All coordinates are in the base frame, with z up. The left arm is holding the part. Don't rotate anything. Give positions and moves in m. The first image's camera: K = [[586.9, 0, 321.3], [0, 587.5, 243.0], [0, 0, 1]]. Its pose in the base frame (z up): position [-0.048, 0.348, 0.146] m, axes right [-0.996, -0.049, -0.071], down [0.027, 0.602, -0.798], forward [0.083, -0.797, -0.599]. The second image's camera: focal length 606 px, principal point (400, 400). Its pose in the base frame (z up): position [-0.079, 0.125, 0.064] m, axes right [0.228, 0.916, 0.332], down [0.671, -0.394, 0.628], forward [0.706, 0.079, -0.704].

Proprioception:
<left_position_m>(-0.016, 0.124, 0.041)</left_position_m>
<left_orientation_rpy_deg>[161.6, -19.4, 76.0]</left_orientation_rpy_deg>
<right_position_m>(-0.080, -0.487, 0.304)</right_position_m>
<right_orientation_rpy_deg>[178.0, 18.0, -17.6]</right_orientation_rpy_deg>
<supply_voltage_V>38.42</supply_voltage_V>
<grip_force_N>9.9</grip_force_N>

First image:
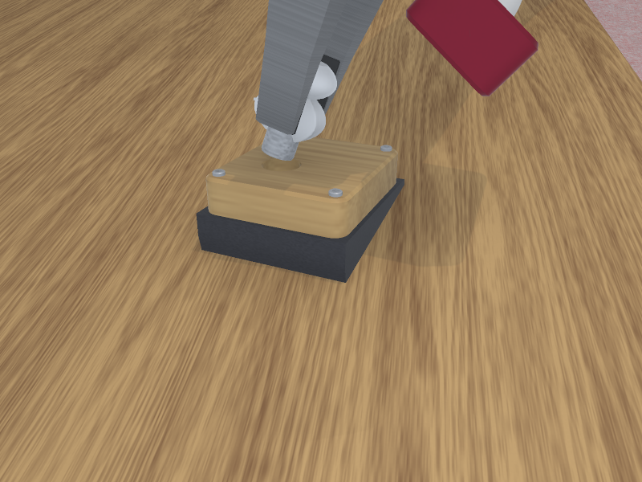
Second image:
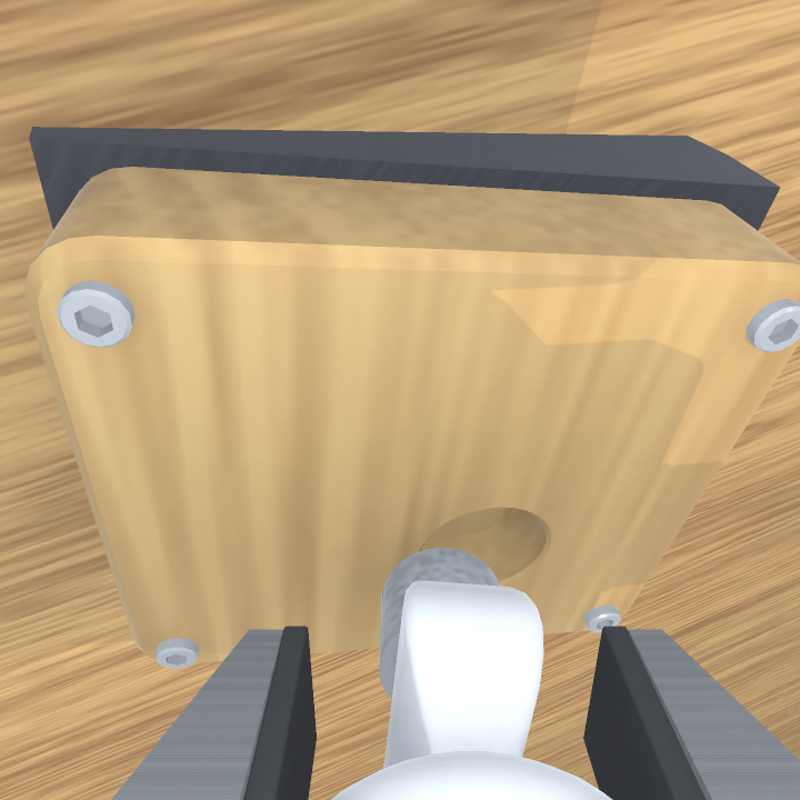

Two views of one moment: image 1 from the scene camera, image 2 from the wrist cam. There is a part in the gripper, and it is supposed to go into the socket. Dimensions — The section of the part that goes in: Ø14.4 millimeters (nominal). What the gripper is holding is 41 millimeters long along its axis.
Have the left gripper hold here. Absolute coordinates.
(-0.016, 0.124, 0.041)
